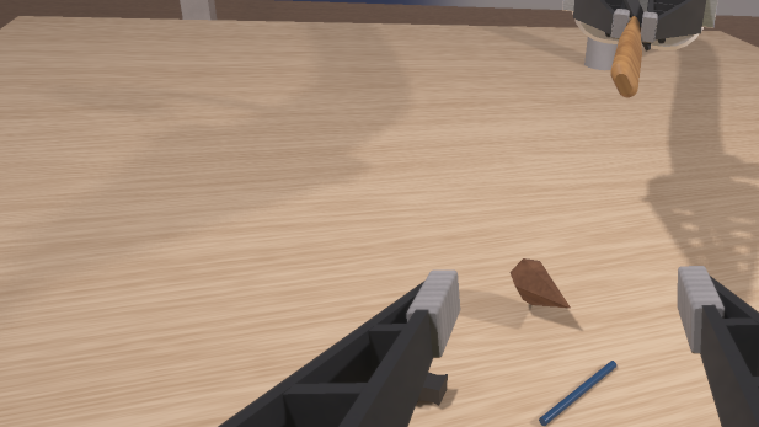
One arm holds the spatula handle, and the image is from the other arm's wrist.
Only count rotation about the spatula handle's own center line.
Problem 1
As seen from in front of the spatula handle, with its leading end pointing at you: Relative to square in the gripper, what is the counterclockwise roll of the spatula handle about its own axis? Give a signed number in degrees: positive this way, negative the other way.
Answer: +32

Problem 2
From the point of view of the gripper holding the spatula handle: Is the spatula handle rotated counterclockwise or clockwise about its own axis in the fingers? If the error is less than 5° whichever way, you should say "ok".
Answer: clockwise

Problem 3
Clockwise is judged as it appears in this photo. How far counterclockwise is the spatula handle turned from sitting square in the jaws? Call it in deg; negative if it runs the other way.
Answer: +32

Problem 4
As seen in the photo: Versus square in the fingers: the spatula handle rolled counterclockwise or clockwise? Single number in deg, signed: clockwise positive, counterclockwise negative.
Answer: -32
